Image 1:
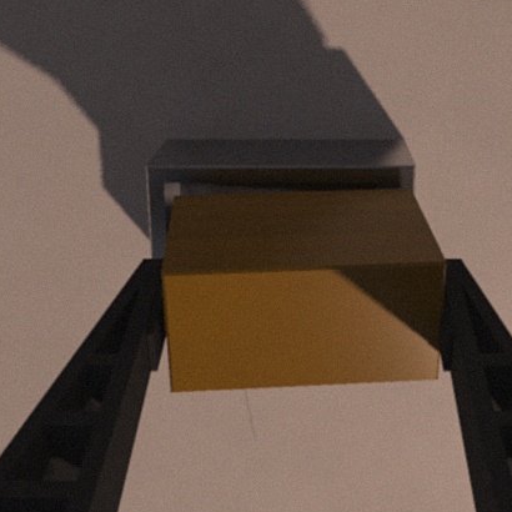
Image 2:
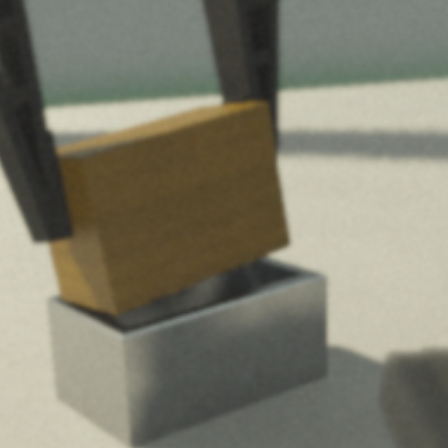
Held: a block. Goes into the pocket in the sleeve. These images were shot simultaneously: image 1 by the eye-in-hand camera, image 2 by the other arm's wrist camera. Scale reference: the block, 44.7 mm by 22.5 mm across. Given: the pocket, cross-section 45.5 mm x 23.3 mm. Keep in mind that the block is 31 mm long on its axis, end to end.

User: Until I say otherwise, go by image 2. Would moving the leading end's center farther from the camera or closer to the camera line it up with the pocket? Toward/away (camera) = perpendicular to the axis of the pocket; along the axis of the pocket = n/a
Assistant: Farther
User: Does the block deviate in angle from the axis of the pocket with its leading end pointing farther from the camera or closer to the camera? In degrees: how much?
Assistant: Closer, 3°
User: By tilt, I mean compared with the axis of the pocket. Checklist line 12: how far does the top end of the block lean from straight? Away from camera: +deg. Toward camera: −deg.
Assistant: 3°
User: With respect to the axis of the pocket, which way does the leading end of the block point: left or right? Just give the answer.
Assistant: Right
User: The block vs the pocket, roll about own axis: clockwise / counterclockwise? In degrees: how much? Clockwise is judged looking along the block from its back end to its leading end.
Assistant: 0°
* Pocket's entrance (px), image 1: [281, 239]
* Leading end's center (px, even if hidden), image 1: [294, 244]
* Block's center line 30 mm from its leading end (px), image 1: [305, 326]
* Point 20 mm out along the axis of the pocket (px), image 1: [276, 277]
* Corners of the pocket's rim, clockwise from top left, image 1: [163, 183], [397, 183], [394, 294], [169, 294]
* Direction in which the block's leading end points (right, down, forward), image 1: [-0.09, -0.39, 0.92]
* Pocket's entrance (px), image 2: [186, 285]
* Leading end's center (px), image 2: [176, 273]
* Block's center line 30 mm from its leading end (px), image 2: [148, 133]
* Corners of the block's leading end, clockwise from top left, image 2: [64, 300], [225, 239], [288, 247], [117, 315]
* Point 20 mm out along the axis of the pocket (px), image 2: [182, 194]
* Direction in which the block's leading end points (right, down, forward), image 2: [0.22, 0.94, 0.27]
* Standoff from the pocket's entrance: 3.4 mm
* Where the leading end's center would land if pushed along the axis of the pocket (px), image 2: [177, 288]
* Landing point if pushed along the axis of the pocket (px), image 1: [294, 238]
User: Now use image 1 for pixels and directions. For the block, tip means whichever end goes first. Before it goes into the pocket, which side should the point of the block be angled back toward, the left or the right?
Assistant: It should be angled back toward the right.
